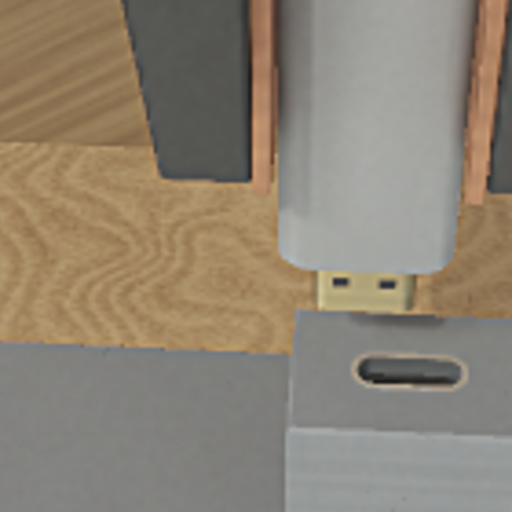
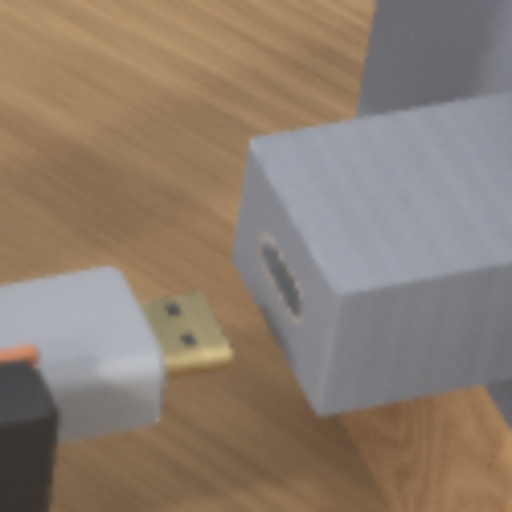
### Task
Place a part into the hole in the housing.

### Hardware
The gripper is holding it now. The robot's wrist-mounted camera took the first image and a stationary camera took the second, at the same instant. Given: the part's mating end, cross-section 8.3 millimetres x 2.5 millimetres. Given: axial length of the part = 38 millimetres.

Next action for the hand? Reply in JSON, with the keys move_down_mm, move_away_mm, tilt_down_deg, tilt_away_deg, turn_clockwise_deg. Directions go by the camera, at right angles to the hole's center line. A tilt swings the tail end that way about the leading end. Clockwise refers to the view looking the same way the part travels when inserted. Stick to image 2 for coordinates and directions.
{"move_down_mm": -3.3, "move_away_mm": 2.6, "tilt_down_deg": 0, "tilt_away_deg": 0, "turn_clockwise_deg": 0}
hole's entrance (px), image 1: [409, 371]
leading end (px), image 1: [363, 302]
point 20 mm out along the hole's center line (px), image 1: [425, 185]
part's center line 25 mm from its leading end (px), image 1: [376, 39]
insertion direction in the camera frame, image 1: [-0.01, 0.57, 0.82]
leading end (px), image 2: [216, 328]
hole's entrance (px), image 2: [281, 276]
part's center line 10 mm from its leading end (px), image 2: [103, 350]
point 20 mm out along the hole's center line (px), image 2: [56, 318]
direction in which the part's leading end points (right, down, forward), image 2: [0.97, -0.18, 0.18]
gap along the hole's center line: 7 mm
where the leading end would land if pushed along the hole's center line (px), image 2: [299, 313]
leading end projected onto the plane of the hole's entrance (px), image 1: [360, 366]
